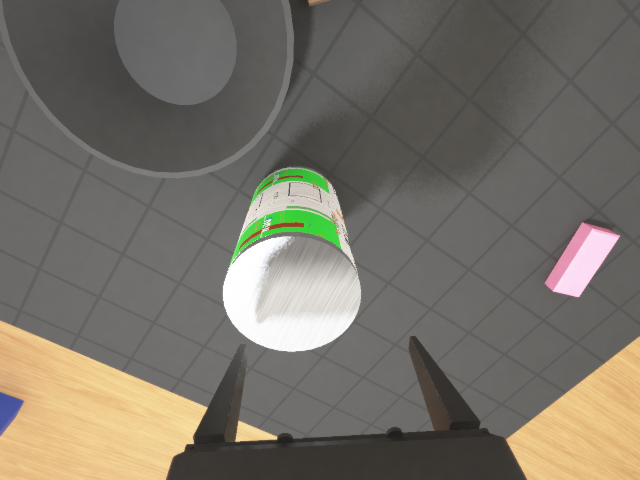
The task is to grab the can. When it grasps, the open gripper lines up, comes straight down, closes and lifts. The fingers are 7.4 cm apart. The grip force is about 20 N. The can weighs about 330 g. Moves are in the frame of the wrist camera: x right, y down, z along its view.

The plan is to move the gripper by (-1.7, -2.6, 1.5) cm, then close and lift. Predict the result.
It's held firmly, and lifts cleanly.

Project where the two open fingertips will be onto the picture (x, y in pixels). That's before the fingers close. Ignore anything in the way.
(217, 287) and (366, 281)

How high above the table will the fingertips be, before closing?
11.4 cm

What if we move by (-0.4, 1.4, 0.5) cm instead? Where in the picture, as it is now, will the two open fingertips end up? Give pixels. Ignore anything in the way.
(239, 377) and (397, 369)

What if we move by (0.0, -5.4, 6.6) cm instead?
(267, 233) and (384, 229)
